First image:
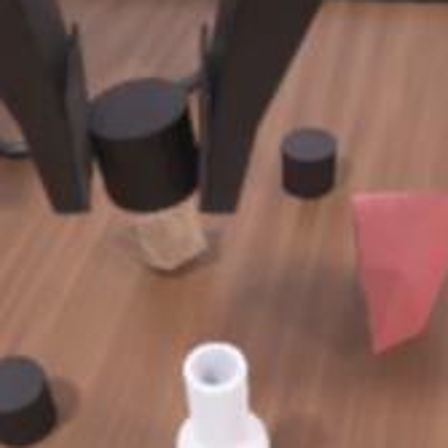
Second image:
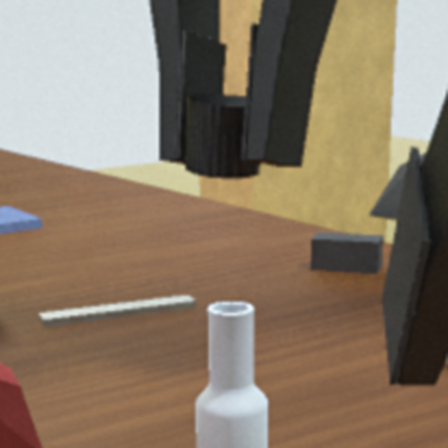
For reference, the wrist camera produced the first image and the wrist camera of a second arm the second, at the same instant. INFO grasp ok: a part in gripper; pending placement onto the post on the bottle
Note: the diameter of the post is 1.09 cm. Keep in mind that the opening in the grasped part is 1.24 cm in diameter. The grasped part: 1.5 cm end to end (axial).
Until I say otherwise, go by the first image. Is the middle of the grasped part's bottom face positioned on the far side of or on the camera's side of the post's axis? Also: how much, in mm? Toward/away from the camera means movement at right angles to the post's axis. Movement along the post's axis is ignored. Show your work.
The first image: lower end at (154, 181), post at (214, 366)
The second image: lower end at (222, 170), post at (230, 307)
Let g be the gap along the axis, d the offset away from the first image's camera, and s the offset to the right in the first image
s ≈ -6.3 mm
In the first image it looks 31.0 mm out along the axis: 0.62 g + 0.78 d + 0.03 s = 31.0
In the second image it looks 29.4 mm out along the axis: 0.96 g - 0.23 d + 0.15 s = 29.4
Solving: g = 34.6 mm, d = 12.5 mm
So: Far side, 12.5 mm

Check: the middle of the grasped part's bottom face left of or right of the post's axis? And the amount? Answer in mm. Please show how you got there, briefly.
Lower end at (154, 181), post at (214, 366)
Gap along the axis ≈ 34.5 mm
Pushed straight on, it lands at (174, 320)
Its miss has a component of 34.0 px left
Scale that way ≈ 5.36 px/mm
Offset = 34.0 / 5.36 = 6.3 mm
So: Left, 6.3 mm

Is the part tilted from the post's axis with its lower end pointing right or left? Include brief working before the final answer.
Lower end at (154, 181)
10 mm back along its center line: (141, 132)
If it were straight, that would be at (147, 131)
The difference has a component of 5.7 px left
At about 6.46 px/mm, that's 5.7 / 6.46 = 0.9 mm
Its tail end leans asin(0.9 / 10) = 5° that way, so its lower end points right
So: Right
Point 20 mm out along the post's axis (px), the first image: (207, 291)
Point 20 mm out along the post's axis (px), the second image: (229, 224)
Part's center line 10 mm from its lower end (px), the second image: (225, 123)
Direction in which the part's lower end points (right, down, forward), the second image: [-0.06, 0.89, 0.45]
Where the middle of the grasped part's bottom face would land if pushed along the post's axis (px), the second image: (224, 324)
